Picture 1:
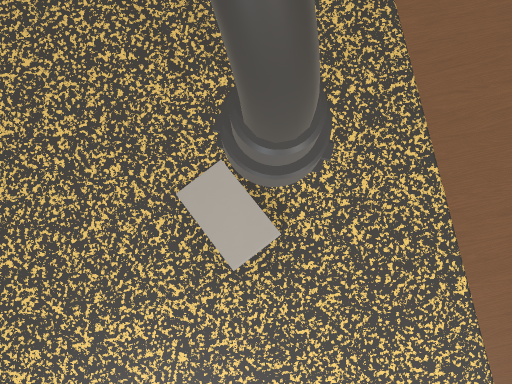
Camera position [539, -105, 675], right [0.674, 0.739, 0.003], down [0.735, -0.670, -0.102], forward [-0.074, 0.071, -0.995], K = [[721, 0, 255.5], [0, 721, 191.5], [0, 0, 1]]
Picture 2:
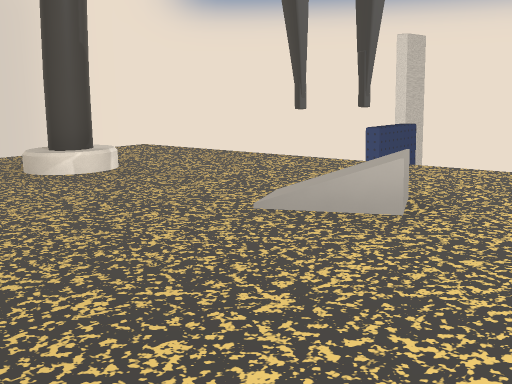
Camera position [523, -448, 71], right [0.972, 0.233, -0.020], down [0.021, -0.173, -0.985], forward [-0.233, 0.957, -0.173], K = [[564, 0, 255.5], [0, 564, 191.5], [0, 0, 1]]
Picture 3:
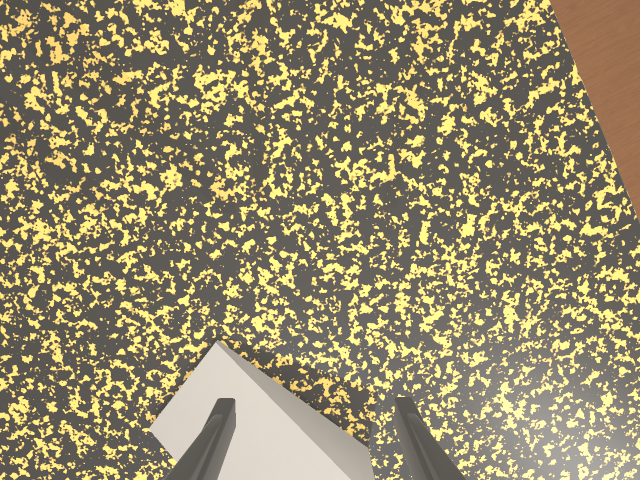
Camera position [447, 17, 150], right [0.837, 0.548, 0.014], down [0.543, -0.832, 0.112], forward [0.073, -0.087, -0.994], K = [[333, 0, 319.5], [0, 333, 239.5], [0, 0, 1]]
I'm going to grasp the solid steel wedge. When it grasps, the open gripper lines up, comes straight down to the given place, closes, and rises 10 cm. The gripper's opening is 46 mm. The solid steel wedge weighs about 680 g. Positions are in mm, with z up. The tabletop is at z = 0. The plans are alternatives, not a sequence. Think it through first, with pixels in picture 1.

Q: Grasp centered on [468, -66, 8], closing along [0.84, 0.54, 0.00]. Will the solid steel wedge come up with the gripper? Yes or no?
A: Open fingertips: [210, 174] and [258, 187]
Their height above the table: 8 mm
Way in: clear.
The fingers overlap it by 6 mm from their tips.
They meet a corner or a slope.
That's too steep for friction to hold.
Answer: No

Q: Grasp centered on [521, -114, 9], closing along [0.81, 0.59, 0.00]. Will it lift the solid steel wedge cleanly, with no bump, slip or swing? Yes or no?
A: Open fingertips: [210, 253] and [259, 263]
Their height above the table: 9 mm
Way in: clear.
The fingers overlap it by 24 mm from their tips.
They meet a corner or a slope.
That's too steep for friction to hold.
Answer: No
